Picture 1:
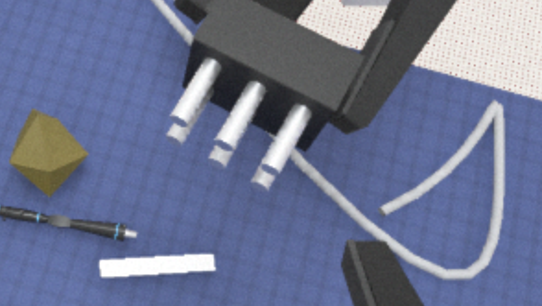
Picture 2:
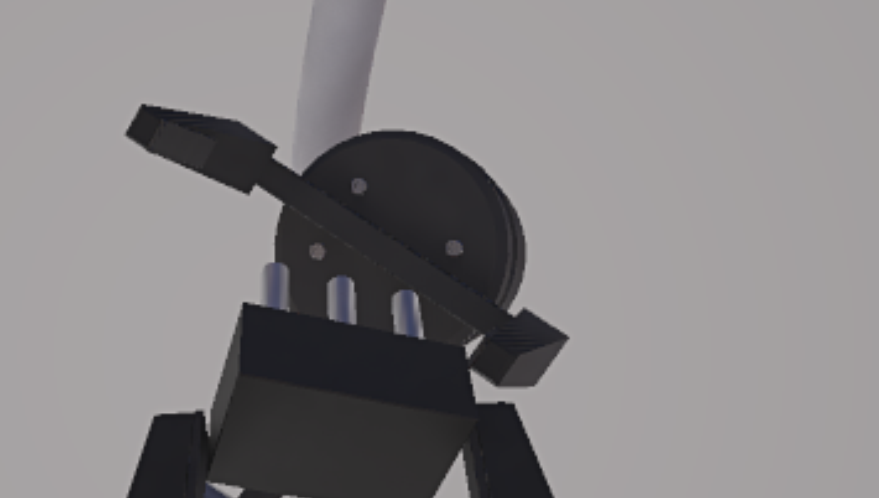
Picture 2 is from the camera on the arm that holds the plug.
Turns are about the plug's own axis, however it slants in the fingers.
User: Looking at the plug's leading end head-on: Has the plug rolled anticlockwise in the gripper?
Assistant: yes

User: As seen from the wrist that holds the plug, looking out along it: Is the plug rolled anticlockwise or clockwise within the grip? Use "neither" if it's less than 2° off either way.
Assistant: clockwise

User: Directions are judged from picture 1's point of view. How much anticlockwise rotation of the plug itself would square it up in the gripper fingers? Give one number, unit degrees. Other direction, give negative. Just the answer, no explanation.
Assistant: -18
